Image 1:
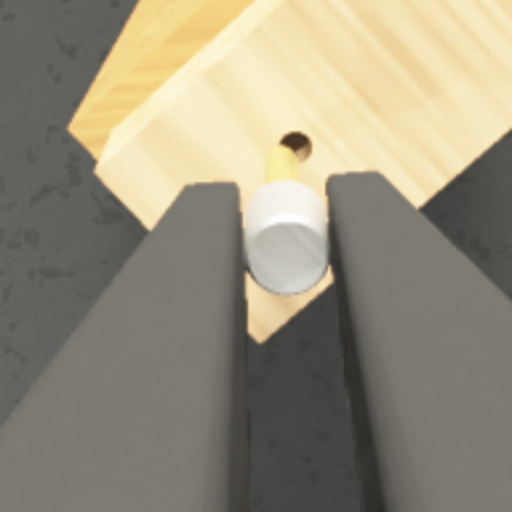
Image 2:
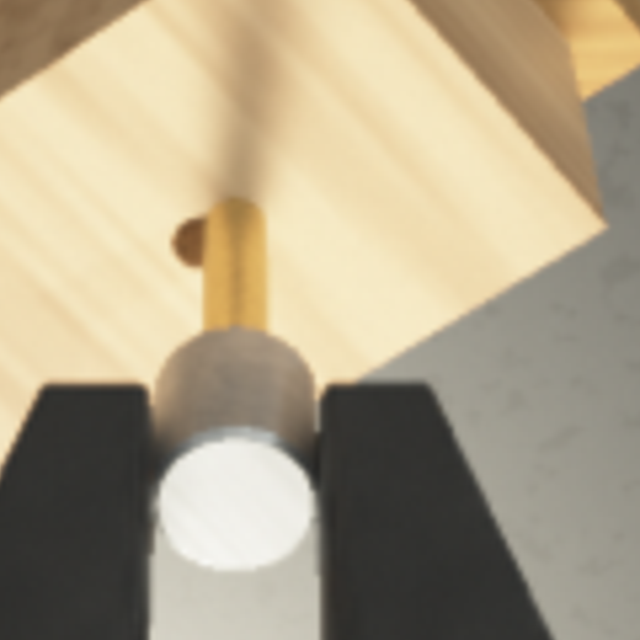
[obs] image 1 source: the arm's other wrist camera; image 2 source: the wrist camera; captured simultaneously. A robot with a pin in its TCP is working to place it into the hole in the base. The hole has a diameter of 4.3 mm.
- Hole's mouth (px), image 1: [295, 147]
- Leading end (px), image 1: [281, 161]
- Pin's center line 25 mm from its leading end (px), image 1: [286, 243]
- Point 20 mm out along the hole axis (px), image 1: [301, 193]
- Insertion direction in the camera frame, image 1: [-0.01, -0.20, 0.98]
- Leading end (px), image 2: [235, 225]
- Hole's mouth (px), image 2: [205, 243]
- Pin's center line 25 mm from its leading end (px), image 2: [235, 463]
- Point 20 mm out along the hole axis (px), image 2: [201, 454]
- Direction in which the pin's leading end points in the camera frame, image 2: [0.00, -0.41, 0.91]
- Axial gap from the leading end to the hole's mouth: 0.0 cm
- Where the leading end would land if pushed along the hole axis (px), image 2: [235, 222]
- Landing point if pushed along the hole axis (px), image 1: [281, 161]
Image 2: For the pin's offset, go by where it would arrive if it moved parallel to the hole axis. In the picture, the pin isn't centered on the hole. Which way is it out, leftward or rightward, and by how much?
Rightward, 2 mm
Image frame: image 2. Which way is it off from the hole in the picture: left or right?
Right
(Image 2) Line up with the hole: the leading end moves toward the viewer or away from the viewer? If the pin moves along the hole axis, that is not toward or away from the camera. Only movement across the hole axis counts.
Away
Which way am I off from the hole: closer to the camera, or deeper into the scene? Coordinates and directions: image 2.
Closer to the camera.
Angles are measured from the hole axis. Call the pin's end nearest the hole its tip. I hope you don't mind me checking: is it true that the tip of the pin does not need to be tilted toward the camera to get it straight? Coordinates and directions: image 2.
No
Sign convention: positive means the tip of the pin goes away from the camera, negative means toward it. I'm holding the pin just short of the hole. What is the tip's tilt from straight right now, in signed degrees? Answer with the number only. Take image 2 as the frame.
5
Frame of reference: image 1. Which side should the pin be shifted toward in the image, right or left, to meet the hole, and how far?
Right, 2 mm
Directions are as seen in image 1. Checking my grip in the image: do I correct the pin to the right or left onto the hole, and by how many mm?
Right, 2 mm
